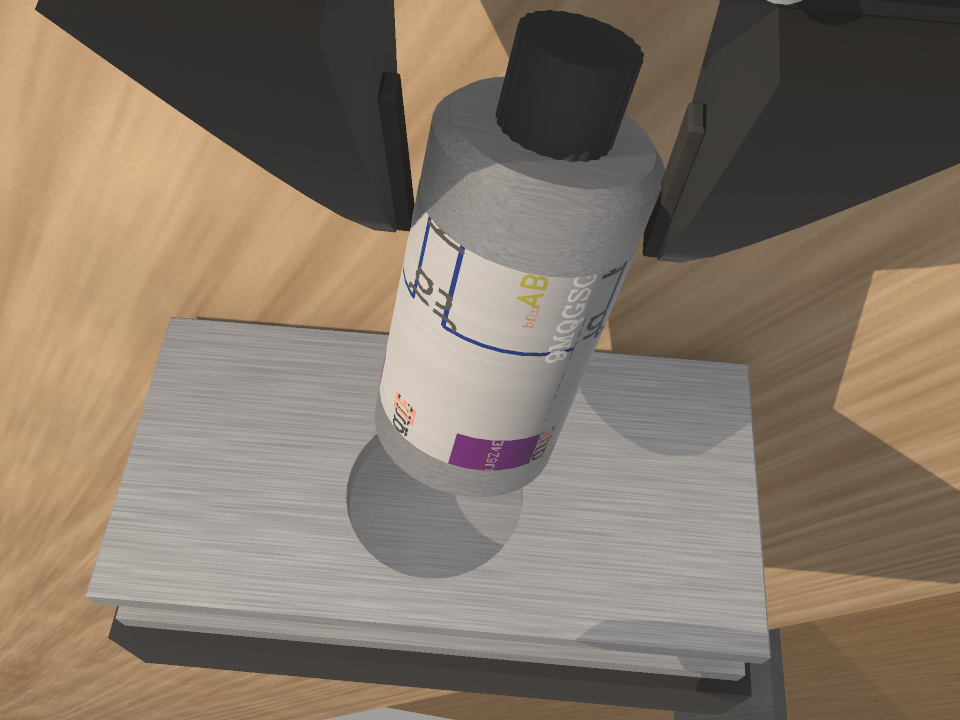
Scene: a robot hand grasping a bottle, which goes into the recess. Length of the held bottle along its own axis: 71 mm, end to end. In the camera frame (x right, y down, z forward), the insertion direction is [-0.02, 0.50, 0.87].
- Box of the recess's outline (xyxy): [346, 412, 522, 578]
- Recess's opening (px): (435, 491)
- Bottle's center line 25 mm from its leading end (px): (494, 325)
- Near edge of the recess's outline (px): (437, 578)
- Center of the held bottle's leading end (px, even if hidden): (462, 431)
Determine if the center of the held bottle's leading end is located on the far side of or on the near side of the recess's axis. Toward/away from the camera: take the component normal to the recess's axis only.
Near side
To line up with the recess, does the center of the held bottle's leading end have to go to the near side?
No
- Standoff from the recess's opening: 29.2 mm
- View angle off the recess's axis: 22 degrees
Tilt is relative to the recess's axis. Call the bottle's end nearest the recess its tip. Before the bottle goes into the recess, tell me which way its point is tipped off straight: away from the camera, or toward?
Toward
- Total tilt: 20 degrees
